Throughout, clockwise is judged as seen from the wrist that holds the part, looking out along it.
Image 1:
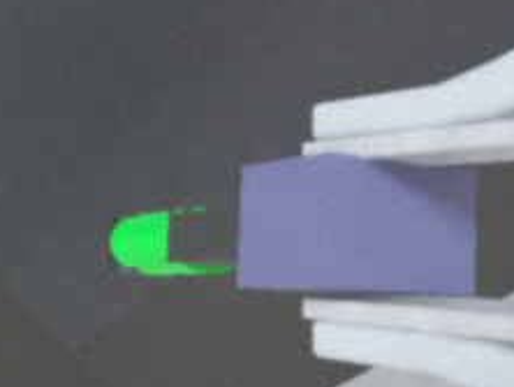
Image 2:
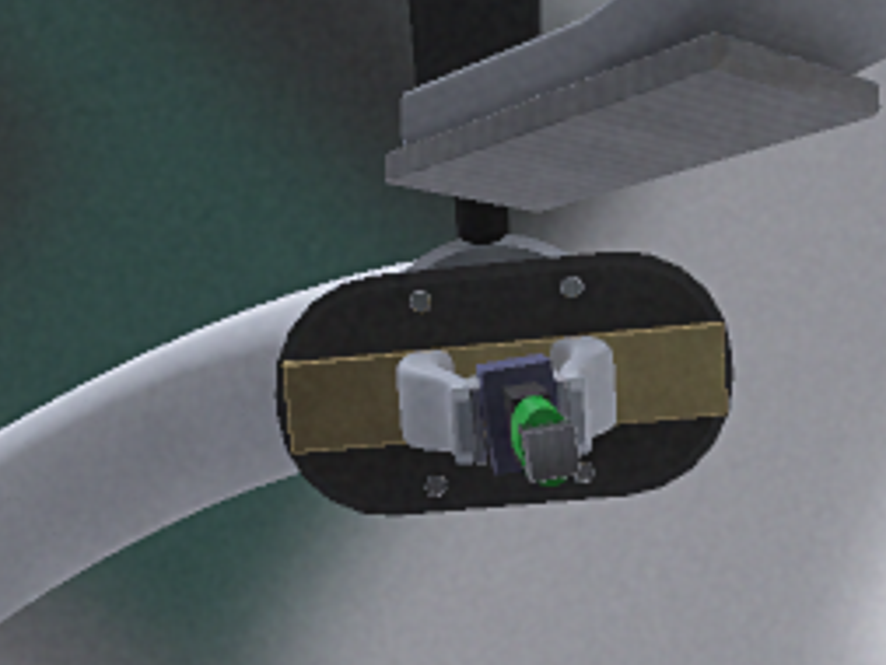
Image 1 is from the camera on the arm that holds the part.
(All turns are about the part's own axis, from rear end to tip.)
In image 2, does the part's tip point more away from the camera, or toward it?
Toward
